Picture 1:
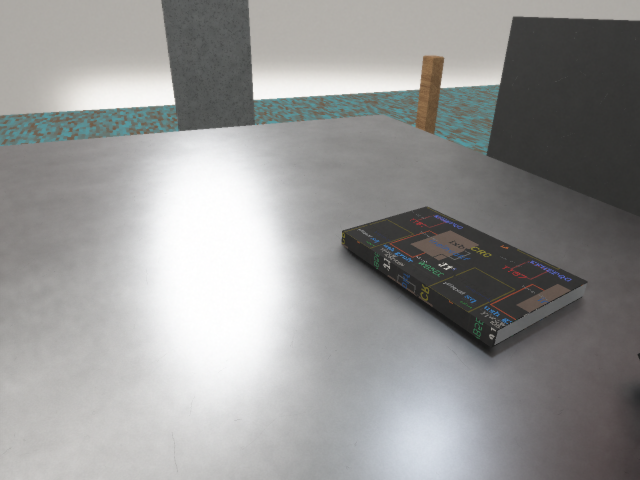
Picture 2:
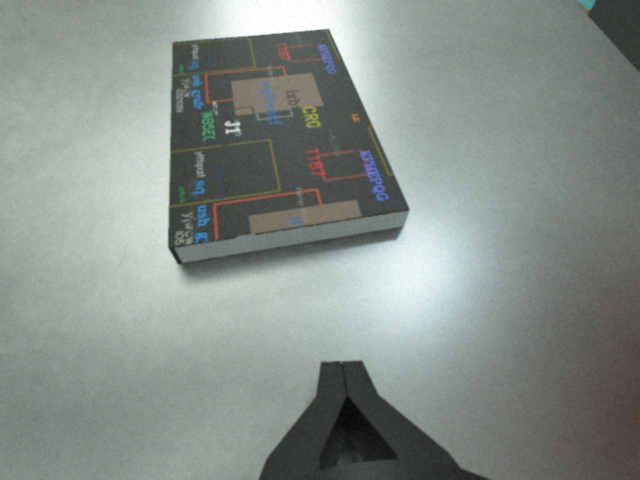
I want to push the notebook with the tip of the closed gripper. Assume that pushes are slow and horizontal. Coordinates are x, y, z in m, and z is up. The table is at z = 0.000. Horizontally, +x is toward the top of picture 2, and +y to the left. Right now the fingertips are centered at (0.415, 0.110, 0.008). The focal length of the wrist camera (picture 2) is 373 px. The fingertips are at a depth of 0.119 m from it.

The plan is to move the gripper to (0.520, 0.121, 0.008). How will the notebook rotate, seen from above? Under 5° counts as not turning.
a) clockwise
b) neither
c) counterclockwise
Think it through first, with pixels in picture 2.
The push goes from (341, 378) to (312, 151).
In picture 2, it goes mostly up.
The center of mass is at (270, 120).
The push's line passes right of the center of mass.
Pushing up, right of the center of mass, turns it counterclockwise.
Answer: c
